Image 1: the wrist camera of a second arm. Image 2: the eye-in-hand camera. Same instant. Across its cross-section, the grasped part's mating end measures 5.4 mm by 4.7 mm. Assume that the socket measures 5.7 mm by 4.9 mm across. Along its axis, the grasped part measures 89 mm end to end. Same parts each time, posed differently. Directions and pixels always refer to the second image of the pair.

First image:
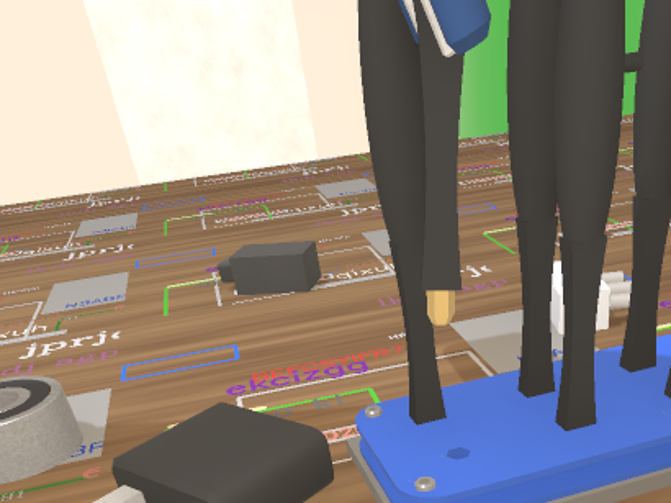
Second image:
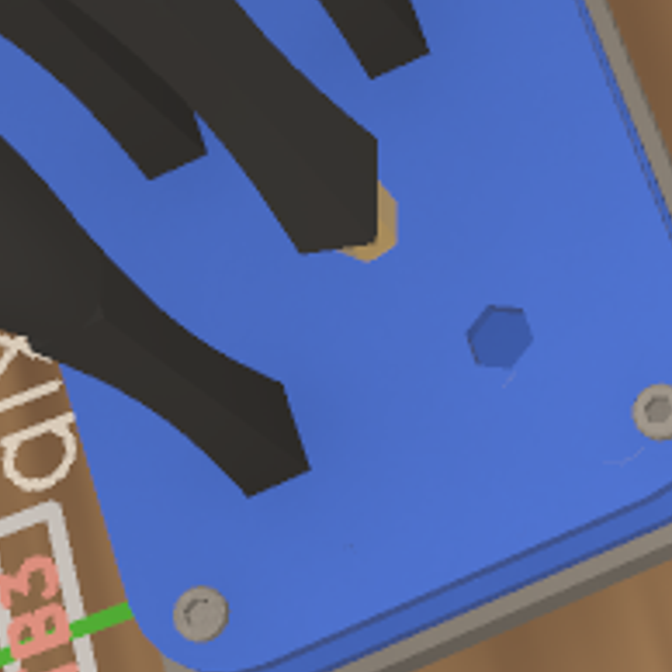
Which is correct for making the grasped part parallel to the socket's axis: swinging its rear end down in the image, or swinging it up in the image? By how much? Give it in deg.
down, 5°
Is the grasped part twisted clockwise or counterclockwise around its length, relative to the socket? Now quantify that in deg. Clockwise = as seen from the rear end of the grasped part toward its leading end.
clockwise, 17°
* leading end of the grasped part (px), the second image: [374, 236]
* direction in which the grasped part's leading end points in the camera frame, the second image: [0.29, 0.44, 0.85]

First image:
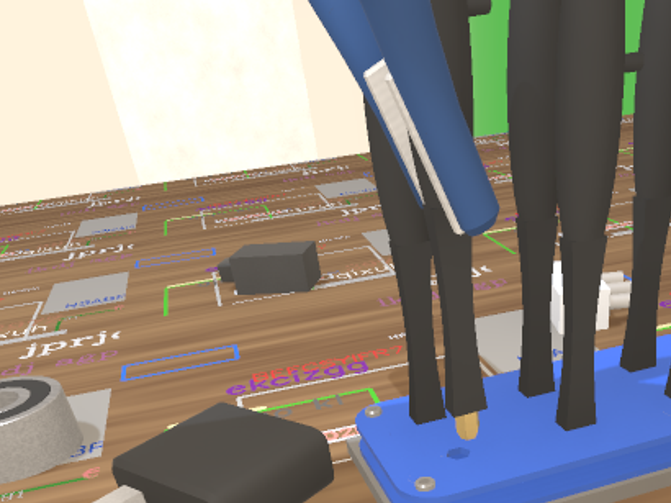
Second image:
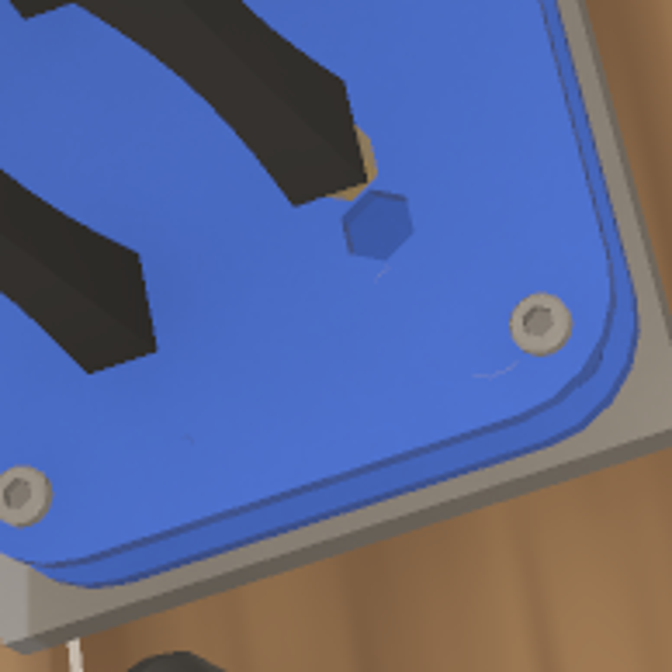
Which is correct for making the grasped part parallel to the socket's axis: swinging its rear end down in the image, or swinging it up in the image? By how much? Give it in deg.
up, 1°
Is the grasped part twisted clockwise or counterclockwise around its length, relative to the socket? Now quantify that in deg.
0°
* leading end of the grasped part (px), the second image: [351, 174]
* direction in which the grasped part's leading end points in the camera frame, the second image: [0.25, 0.34, 0.91]

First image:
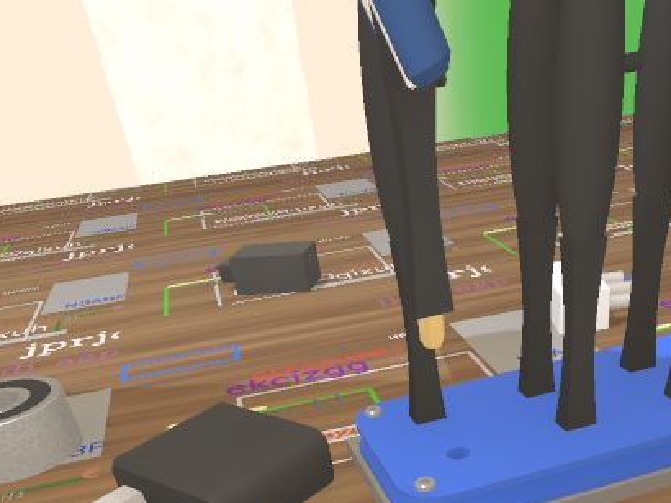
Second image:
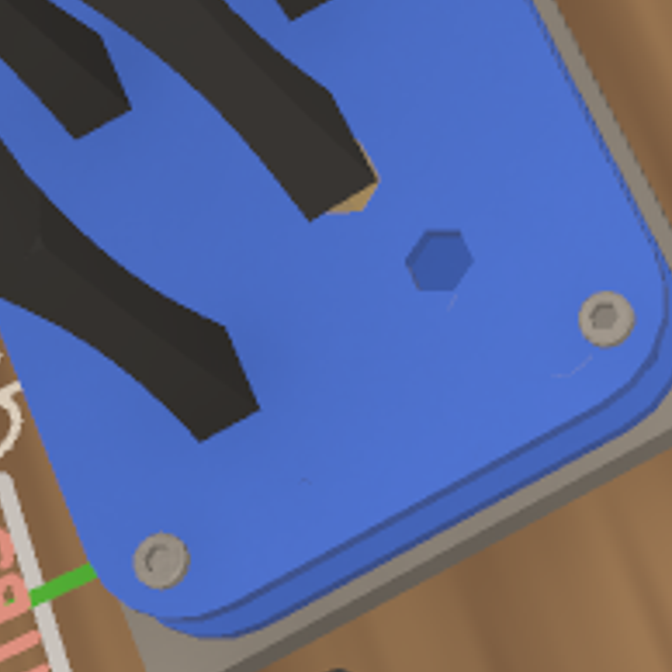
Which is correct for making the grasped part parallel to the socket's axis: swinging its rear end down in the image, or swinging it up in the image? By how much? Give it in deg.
0°
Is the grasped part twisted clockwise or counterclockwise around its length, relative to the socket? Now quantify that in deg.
counterclockwise, 3°
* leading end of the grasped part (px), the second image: [352, 189]
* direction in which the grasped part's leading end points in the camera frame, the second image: [0.25, 0.36, 0.90]

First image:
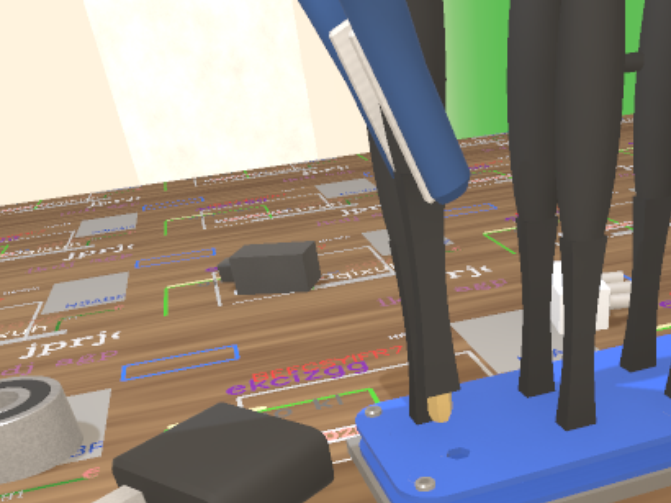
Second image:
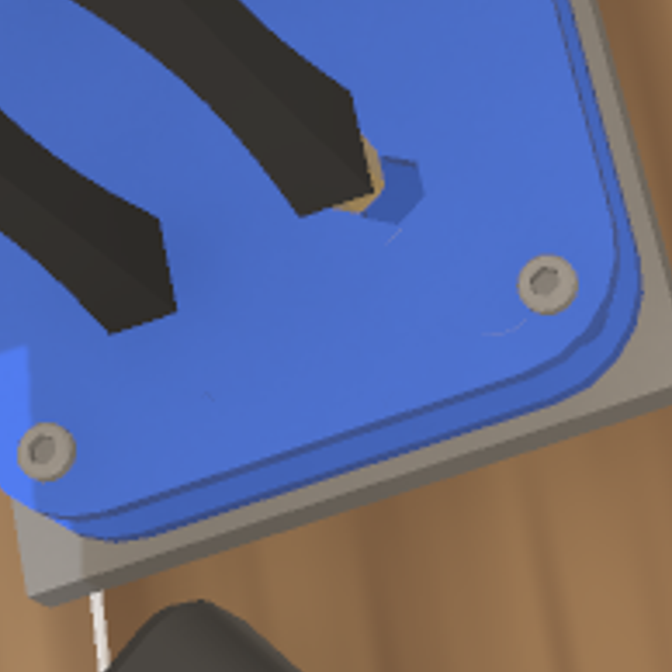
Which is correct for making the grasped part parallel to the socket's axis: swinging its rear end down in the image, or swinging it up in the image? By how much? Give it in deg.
0°
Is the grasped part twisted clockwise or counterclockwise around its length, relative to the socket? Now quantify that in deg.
0°
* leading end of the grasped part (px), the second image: [358, 187]
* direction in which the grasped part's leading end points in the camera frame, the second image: [0.26, 0.36, 0.90]

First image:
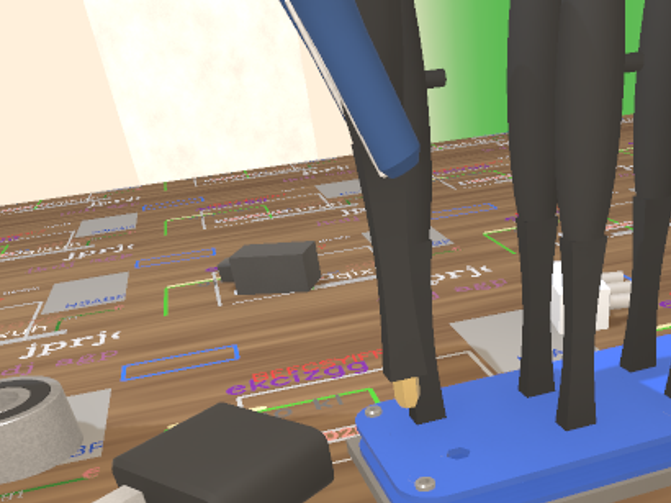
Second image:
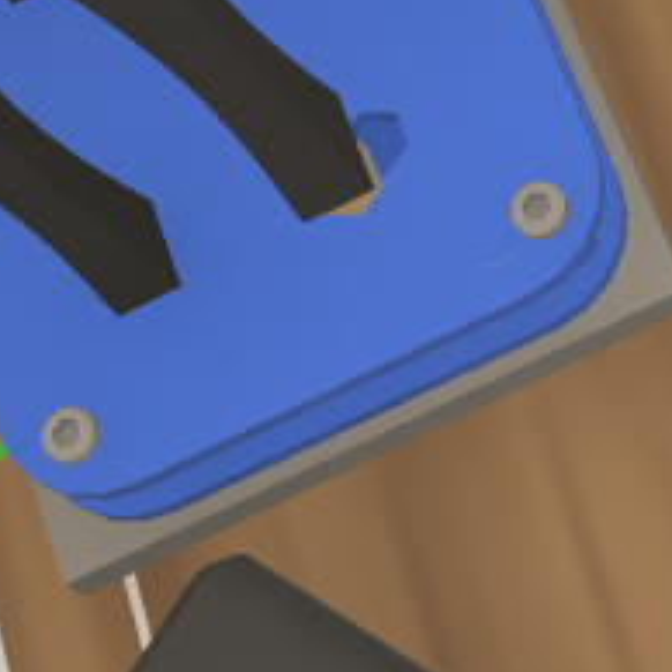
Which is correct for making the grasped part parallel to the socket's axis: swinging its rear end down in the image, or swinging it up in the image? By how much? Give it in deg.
0°
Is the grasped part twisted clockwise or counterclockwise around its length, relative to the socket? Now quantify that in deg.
0°
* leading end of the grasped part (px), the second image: [353, 192]
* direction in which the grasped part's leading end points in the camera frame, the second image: [0.25, 0.37, 0.90]

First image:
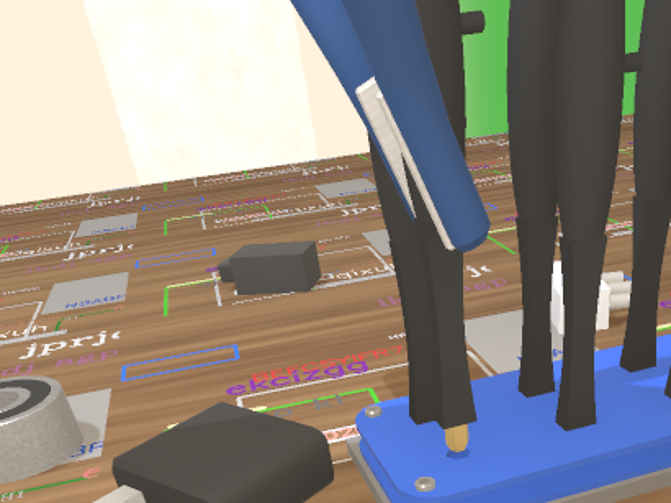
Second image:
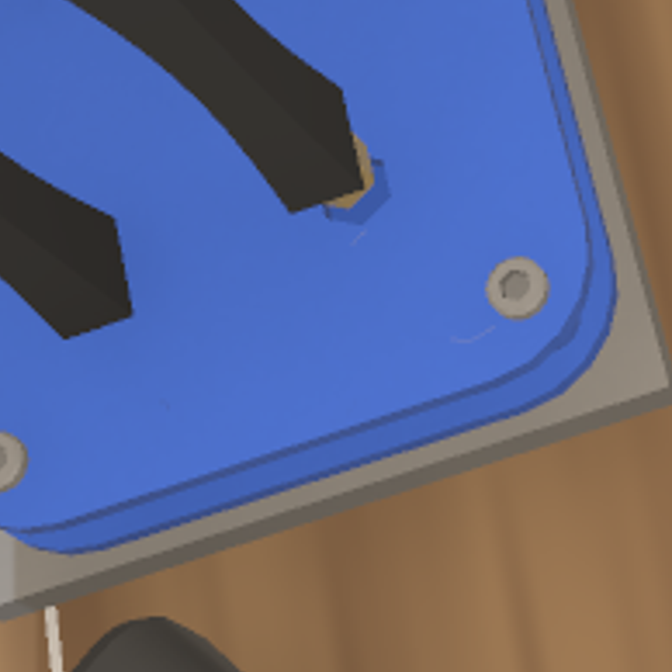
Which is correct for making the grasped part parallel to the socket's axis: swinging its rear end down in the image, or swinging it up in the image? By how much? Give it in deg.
0°
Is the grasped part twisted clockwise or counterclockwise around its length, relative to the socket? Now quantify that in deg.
0°
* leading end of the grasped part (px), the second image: [348, 182]
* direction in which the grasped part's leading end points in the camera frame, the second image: [0.24, 0.35, 0.90]
